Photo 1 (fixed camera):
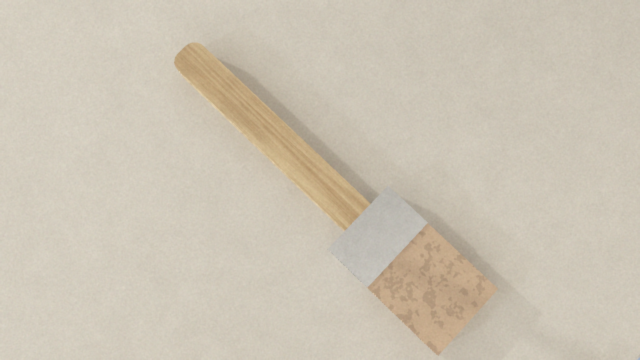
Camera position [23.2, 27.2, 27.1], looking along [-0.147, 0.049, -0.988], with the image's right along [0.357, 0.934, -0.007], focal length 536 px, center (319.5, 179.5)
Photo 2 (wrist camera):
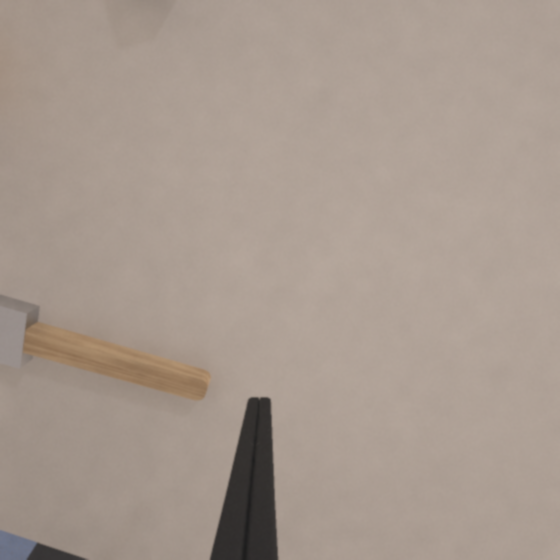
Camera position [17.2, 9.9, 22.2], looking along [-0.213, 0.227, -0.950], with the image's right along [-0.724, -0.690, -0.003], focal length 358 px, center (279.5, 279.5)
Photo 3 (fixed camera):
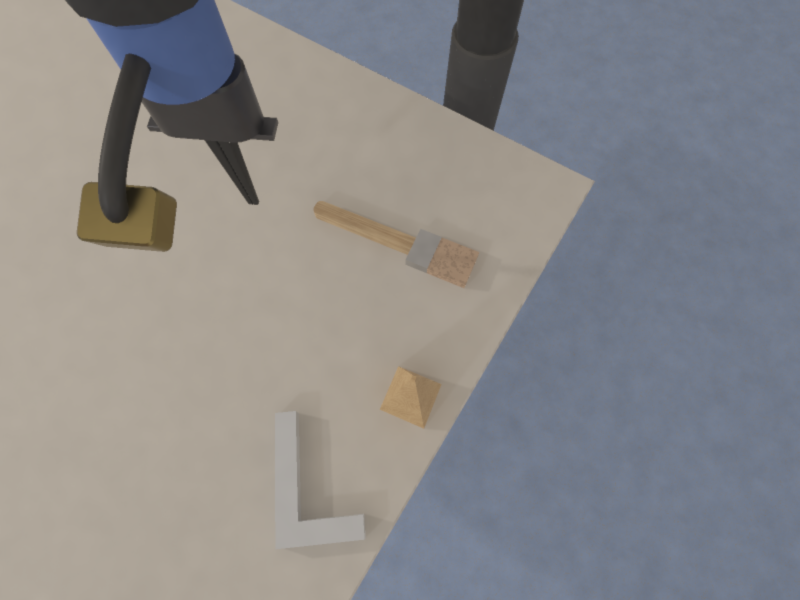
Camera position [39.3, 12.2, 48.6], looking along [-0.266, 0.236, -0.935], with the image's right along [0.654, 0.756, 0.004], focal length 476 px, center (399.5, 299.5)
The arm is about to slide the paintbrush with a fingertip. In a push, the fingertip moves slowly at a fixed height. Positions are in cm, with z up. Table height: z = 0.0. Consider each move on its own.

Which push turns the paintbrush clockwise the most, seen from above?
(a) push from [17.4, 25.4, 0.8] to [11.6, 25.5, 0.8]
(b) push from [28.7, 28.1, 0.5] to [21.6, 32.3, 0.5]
(a)

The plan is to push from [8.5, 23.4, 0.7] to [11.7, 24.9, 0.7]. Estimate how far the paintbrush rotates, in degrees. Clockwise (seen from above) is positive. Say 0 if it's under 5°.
0

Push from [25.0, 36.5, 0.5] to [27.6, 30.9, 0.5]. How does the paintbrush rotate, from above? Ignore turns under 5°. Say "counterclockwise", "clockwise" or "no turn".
clockwise

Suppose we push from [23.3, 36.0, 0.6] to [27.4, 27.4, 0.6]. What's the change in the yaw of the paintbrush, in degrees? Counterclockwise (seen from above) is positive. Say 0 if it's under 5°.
-34
